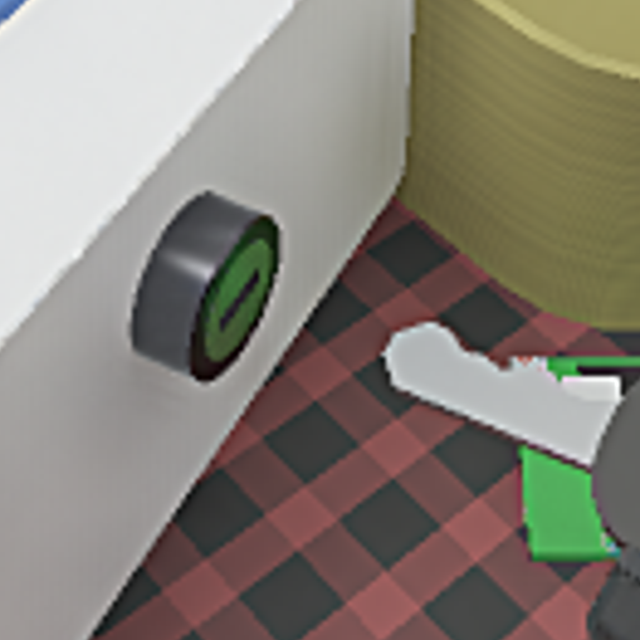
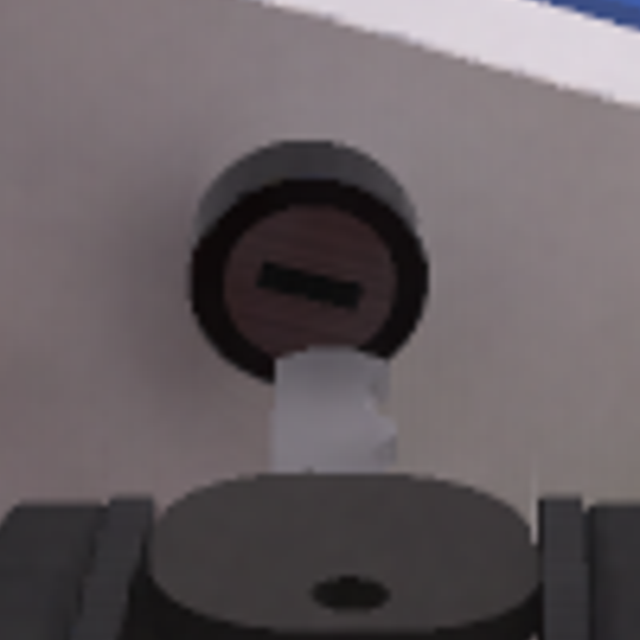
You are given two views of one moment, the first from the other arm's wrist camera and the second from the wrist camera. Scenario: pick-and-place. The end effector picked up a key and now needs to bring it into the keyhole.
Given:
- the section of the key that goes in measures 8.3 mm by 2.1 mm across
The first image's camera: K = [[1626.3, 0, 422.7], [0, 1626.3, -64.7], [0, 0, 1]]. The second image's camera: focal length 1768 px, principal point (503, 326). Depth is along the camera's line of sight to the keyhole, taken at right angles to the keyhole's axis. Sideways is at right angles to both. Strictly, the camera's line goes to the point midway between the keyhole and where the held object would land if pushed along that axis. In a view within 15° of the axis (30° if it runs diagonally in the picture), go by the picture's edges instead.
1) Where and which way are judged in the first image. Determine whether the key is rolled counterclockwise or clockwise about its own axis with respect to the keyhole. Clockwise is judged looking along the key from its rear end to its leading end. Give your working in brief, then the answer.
Across its leading end, its midline runs from (386, 357) to (396, 338)
Matched to the keyhole, that would run from (385, 356) to (397, 340)
So it's rolled about 14° counterclockwise
=> Counterclockwise

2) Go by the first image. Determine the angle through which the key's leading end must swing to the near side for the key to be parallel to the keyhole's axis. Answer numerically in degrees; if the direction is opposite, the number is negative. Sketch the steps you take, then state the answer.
If it were straight, the key would be seen about 75° from end-on
It's seen about 66° from end-on
Its rear end leans 75 - 66 = 9° to the near side, so its leading end points to the far side
=> 9

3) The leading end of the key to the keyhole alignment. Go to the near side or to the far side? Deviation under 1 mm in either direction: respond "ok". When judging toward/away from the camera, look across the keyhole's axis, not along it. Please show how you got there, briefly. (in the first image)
The first image: leading end at (391, 348), keyhole at (239, 299)
The second image: leading end at (332, 361), keyhole at (310, 285)
Let g be the gap along the axis, d the offset away from the first image's camera, and s the offset downward in the first image
s ≈ -1.6 mm
In the first image it looks 17.3 mm out along the axis: 0.94 g + 0.35 d = 17.3
In the second image it looks 5.7 mm out along the axis: 0.42 g + 0.88 d + 0.21 s = 5.7
Solving: g = 19.3 mm, d = -2.3 mm
=> Far side

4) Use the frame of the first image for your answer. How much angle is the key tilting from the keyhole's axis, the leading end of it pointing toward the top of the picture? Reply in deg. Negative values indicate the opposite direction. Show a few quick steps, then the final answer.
Leading end at (391, 348)
20 mm back along its center line: (556, 414)
If it were straight, that would be at (561, 419)
The difference has a component of 3.2 px toward the top of the picture
At about 9.87 px/mm, that's 3.2 / 9.87 = 0.3 mm
Its rear end leans asin(0.3 / 20) = 1° that way, so its leading end points toward the bottom of the picture
=> -1
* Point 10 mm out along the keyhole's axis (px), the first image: (316, 332)
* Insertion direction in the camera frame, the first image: [-0.90, -0.30, 0.32]
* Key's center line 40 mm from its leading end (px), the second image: (347, 601)
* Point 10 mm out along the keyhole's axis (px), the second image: (315, 338)
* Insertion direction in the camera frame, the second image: [-0.14, -0.43, 0.89]
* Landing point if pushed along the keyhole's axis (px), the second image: (319, 256)
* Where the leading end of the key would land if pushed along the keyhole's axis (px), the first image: (238, 283)

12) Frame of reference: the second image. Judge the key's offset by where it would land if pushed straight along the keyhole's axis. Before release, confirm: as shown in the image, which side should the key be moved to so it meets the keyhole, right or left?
Left
